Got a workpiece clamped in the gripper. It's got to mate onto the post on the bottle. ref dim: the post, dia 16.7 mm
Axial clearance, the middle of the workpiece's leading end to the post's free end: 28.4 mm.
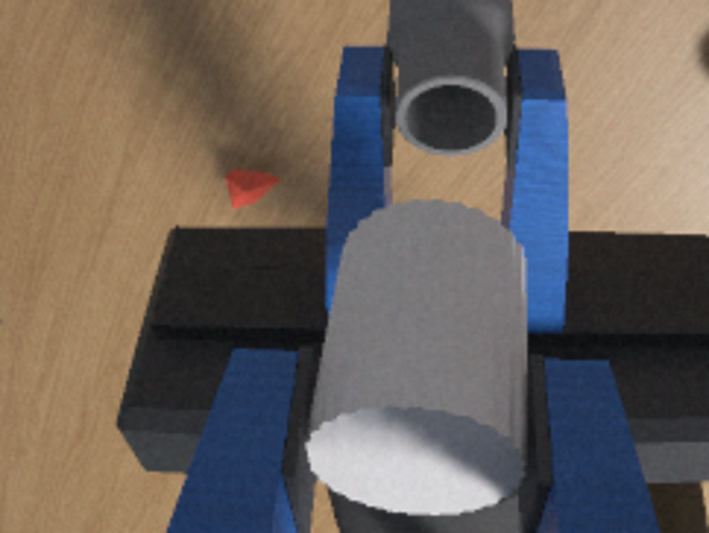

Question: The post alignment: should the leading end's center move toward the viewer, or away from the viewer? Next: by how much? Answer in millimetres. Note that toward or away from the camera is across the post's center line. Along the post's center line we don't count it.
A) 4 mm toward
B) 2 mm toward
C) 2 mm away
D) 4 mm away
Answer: C
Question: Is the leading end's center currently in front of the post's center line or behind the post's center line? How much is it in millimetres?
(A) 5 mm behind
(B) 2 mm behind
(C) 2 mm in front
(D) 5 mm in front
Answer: C
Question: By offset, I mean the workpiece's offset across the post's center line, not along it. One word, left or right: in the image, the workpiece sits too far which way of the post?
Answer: left
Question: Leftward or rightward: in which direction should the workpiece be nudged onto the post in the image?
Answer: Rightward
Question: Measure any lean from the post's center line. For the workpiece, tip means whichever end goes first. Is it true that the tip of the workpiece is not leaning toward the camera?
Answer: Yes
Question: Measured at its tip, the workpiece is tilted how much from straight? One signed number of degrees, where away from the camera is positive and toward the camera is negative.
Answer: +7°
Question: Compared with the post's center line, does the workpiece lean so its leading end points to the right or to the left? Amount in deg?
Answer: 3° right
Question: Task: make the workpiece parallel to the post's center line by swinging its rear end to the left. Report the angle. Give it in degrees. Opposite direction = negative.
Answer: -3
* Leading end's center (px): [433, 267]
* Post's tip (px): [451, 119]
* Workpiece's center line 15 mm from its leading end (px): [424, 364]
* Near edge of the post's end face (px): [451, 76]
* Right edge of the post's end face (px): [507, 120]
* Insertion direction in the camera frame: [0.02, -0.84, 0.55]
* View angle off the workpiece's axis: 47°
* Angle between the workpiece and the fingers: 3°
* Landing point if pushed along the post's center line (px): [436, 111]
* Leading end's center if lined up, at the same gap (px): [450, 275]
